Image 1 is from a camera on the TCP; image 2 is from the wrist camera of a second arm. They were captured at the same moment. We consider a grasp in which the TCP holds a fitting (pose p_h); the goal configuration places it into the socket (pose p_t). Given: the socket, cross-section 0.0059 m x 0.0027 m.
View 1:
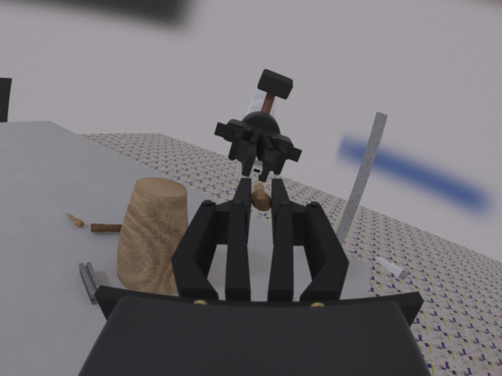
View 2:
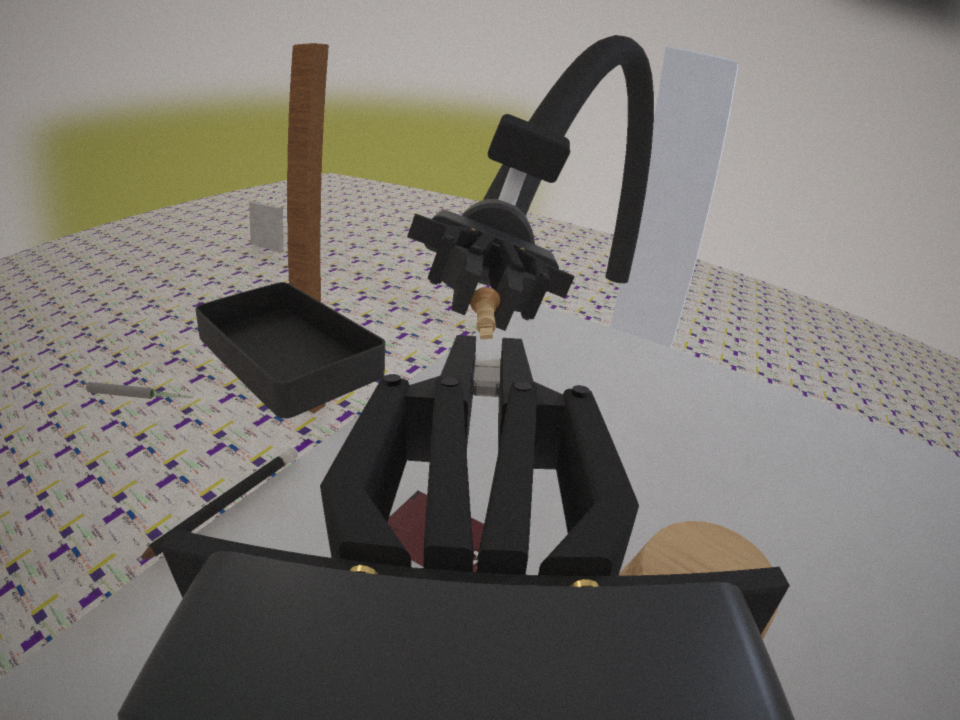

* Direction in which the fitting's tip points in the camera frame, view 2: [0.00, 0.48, -0.88]
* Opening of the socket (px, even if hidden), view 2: x=487, y=360
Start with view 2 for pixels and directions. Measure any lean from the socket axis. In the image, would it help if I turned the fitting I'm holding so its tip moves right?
No
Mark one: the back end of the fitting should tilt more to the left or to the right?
right
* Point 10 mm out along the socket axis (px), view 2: x=488, y=349
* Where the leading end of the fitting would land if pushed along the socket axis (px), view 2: x=484, y=362
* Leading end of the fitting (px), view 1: x=257, y=183
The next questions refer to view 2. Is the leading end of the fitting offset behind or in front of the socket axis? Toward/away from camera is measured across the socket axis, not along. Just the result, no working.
Behind
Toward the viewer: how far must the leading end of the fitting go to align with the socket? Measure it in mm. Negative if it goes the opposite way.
1
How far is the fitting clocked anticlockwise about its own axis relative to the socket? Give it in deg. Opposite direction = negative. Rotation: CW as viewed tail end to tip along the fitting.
-8
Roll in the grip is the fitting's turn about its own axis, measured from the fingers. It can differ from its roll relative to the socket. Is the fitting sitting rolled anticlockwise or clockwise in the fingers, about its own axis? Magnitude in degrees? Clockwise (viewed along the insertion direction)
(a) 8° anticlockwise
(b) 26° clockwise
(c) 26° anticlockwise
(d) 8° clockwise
b
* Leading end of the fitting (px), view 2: x=486, y=337
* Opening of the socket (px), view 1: x=256, y=170
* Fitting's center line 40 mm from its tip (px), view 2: x=484, y=299
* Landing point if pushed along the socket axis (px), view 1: x=257, y=172
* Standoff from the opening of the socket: 26 mm
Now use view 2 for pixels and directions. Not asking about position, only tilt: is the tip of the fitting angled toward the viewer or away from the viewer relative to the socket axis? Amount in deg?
Away, 6°
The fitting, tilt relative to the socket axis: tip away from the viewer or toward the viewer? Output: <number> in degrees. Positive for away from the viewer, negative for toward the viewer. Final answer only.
6
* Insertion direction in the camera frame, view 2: [-0.04, 0.38, -0.92]
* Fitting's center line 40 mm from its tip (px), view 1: x=261, y=201
